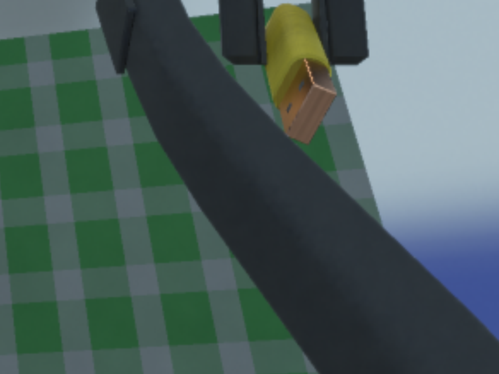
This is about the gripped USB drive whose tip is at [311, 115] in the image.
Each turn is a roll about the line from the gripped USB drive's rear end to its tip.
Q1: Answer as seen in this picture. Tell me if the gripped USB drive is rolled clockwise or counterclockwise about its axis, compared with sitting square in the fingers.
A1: Clockwise
